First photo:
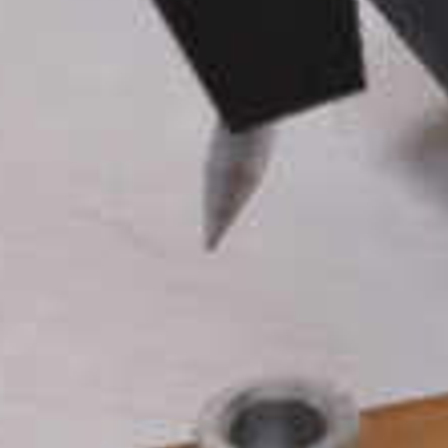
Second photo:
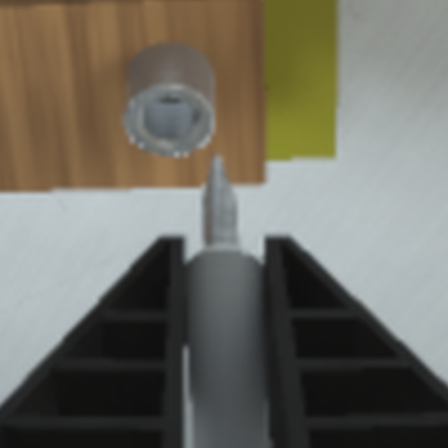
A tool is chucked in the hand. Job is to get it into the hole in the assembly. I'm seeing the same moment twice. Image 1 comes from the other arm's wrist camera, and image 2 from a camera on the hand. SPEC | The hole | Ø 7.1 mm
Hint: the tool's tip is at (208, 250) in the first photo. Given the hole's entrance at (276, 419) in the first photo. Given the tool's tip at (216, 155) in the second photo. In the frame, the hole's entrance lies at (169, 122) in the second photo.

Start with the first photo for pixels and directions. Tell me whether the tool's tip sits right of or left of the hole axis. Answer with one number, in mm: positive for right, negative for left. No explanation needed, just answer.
-3.7

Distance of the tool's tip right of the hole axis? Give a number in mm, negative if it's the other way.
-3.7

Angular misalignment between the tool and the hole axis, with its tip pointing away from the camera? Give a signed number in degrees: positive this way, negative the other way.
-4.2

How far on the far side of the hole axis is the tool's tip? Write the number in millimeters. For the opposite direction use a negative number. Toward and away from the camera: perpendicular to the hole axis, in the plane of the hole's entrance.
5.8

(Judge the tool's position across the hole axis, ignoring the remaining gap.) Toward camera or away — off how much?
5.8 mm away from the camera.

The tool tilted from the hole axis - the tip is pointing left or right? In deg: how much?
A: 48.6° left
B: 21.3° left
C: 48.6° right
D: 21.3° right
B

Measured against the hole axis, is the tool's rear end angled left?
No

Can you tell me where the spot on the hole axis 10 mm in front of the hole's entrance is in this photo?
(265, 299)

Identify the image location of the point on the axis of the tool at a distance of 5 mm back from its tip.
(227, 189)

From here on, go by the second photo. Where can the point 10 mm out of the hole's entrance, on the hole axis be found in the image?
(167, 171)

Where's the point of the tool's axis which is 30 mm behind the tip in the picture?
(229, 386)

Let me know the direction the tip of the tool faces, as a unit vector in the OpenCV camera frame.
[-0.04, -0.81, 0.59]

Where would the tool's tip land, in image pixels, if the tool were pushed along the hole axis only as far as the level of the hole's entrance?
(215, 102)

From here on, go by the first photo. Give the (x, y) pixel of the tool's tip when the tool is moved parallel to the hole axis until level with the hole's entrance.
(221, 377)

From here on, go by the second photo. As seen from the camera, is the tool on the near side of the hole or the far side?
near

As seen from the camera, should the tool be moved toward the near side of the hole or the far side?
far
